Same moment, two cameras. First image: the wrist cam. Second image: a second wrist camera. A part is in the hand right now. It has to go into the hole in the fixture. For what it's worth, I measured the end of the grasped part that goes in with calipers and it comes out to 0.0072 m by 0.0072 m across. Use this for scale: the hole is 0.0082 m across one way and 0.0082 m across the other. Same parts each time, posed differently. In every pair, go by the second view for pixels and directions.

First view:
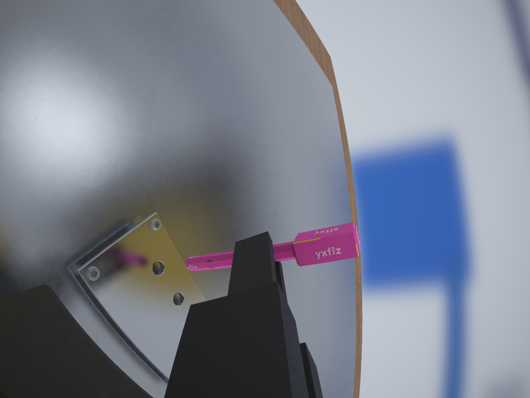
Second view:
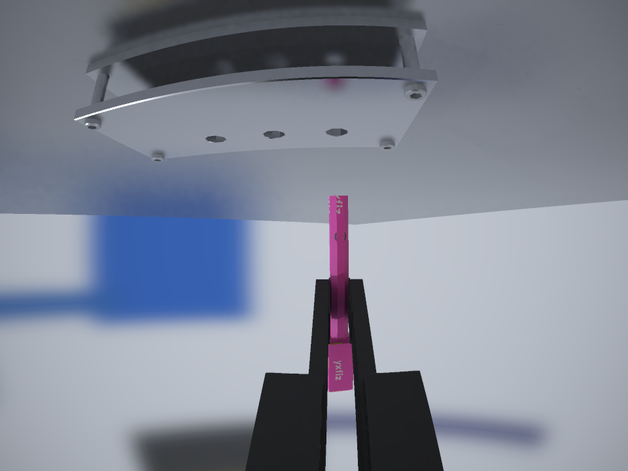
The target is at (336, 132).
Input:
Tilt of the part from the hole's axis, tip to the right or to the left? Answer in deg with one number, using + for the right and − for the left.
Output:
0.0
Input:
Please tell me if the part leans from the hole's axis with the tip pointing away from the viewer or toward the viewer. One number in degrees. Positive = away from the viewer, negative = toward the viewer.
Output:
-8.8
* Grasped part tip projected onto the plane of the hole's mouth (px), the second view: (336, 137)
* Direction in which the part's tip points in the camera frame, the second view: [-0.02, -0.99, -0.11]

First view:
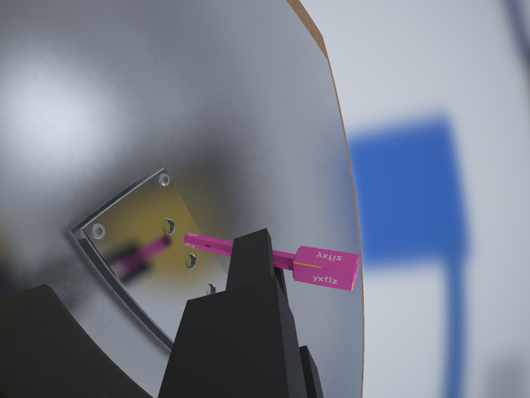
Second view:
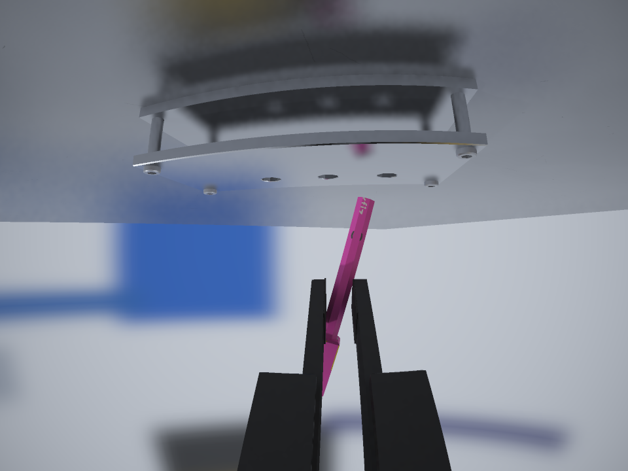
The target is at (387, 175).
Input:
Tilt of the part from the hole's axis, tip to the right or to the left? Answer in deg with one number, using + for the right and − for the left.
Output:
+15.7
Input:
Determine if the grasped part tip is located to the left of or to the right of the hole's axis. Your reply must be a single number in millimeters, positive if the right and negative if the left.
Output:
-9.2
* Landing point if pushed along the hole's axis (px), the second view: (365, 176)
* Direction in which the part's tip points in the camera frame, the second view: [0.26, -0.96, 0.02]

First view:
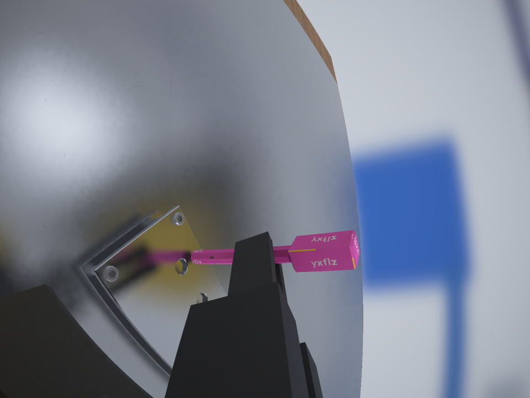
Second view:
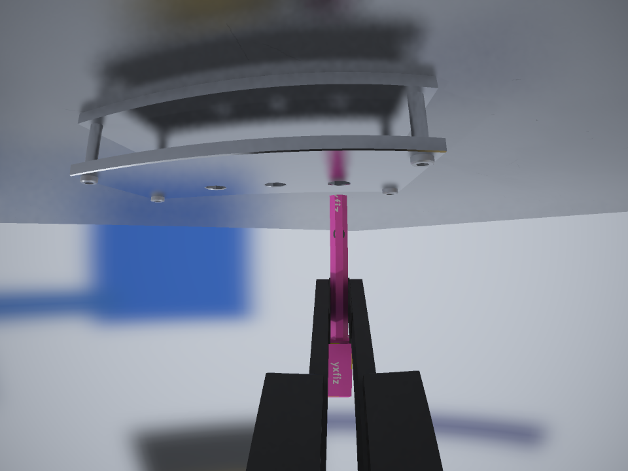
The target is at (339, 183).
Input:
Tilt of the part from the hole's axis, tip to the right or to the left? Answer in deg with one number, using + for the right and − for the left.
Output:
0.0
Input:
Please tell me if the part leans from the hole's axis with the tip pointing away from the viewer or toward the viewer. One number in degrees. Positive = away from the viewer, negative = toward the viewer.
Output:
0.0
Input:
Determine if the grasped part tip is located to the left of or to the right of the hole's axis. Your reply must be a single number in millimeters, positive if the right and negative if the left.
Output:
-0.5
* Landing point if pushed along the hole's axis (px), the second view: (338, 188)
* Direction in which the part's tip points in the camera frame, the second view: [-0.01, -1.00, 0.04]

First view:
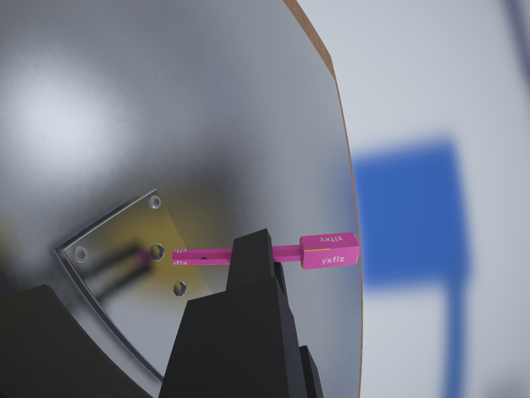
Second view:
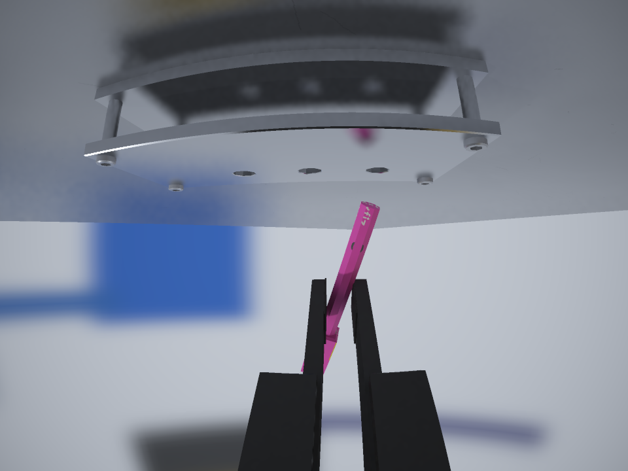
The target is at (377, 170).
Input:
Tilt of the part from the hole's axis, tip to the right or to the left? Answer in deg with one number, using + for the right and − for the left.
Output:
+19.3
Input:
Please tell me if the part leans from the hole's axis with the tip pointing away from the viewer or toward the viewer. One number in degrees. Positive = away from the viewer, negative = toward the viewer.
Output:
-22.0
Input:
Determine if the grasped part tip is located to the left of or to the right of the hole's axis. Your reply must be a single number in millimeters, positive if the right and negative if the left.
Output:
-3.1
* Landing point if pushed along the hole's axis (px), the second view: (369, 170)
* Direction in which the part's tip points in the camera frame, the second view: [0.24, -0.89, -0.38]
